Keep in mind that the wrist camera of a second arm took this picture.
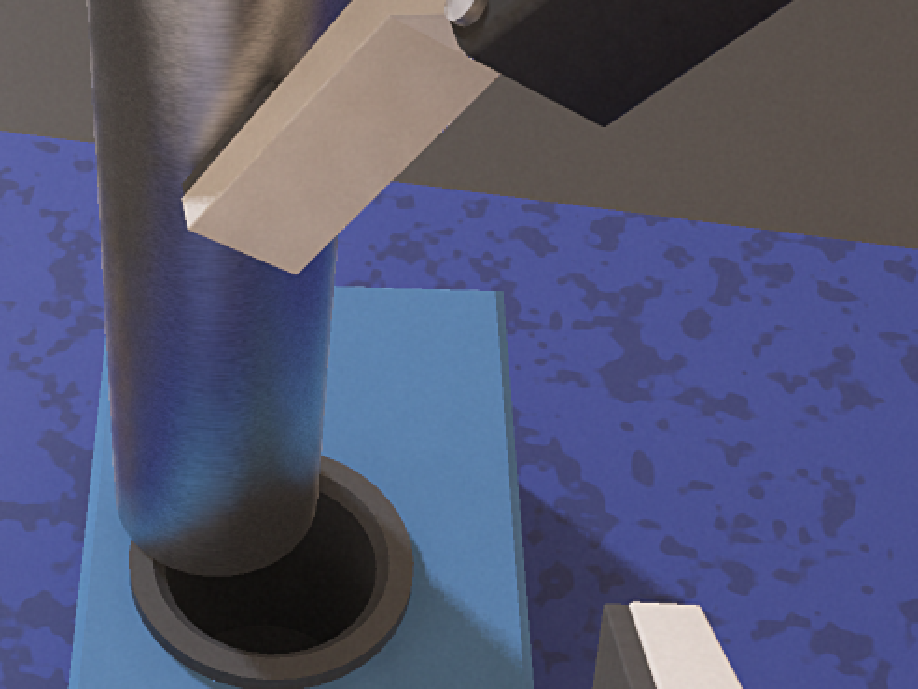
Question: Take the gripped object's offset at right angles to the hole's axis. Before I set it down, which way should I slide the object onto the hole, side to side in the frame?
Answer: Right
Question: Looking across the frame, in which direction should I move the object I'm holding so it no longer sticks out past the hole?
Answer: To the right.
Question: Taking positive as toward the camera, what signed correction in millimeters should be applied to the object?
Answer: +11.7 mm
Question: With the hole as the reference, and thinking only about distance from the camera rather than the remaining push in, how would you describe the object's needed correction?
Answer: Closer to the camera
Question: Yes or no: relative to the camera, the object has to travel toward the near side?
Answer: Yes
